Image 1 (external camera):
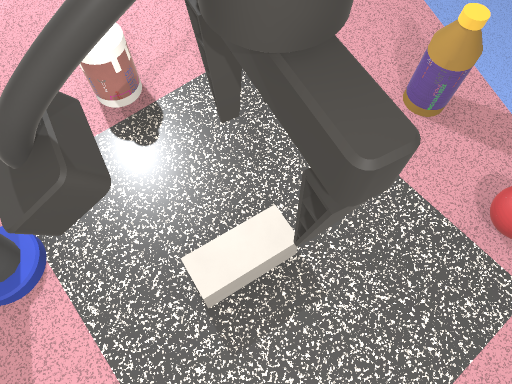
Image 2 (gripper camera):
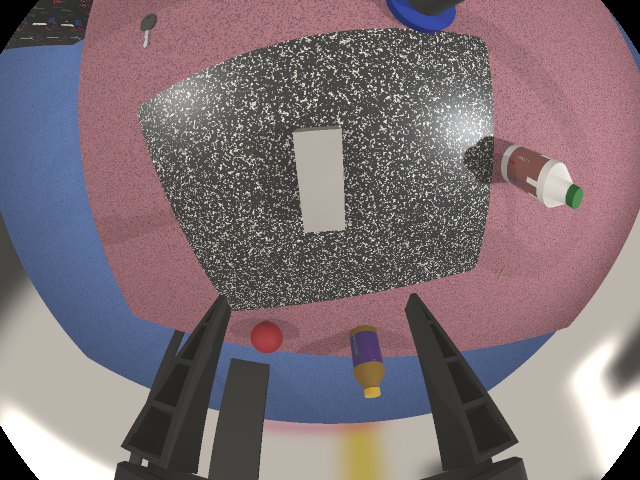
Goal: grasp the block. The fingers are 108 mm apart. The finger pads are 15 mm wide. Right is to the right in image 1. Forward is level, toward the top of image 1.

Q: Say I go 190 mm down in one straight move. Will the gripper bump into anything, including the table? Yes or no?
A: No
